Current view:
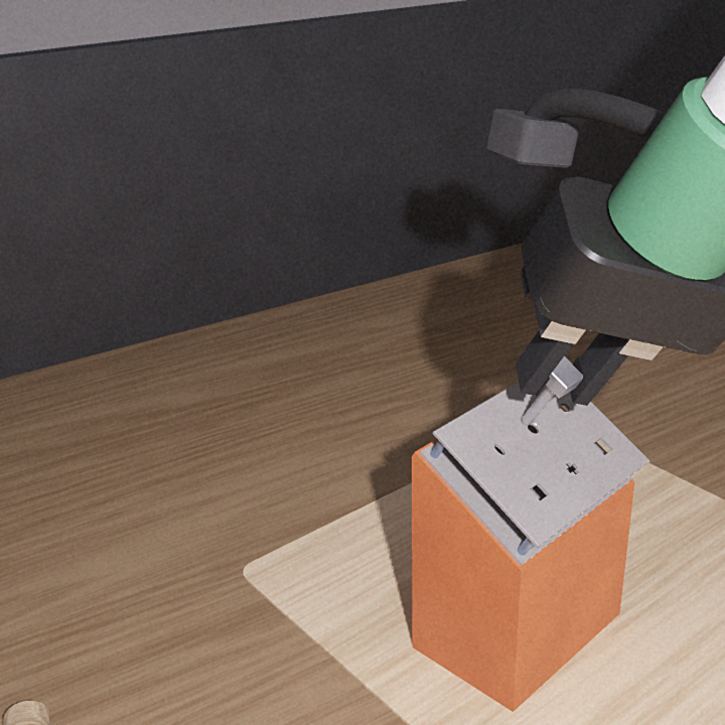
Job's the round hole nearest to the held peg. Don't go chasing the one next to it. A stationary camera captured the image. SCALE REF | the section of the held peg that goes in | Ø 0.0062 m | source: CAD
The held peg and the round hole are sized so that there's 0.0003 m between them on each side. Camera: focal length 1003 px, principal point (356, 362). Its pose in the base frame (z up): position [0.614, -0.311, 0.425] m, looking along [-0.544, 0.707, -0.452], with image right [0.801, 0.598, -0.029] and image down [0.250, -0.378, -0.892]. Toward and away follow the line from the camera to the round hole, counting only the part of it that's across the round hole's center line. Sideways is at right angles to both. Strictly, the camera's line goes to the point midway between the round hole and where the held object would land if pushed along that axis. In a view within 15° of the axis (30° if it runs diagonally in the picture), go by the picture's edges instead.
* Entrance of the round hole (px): (533, 427)
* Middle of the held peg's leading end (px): (525, 422)
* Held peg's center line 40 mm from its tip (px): (559, 378)
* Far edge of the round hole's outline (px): (536, 424)
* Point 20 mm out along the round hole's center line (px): (550, 406)
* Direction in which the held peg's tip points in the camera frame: [-0.33, 0.62, 0.71]
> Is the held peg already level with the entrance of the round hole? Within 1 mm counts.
Yes
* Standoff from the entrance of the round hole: 0 mm
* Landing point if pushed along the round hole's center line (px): (525, 423)
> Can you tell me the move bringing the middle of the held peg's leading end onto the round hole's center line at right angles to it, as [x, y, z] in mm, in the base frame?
[4.5, 1.6, -2.4]
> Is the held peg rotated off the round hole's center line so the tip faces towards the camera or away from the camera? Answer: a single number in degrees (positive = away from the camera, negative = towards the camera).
0
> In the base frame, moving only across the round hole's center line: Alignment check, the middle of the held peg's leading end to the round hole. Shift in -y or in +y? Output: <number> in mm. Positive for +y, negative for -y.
+2
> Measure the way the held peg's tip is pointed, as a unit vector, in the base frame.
[-0.49, 0.07, -0.87]
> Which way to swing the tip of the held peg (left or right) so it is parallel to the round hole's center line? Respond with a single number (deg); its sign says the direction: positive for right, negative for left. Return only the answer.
0
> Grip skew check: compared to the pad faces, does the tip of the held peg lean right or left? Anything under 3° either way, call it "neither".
neither
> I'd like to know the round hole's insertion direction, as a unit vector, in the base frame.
[-0.49, 0.07, -0.87]
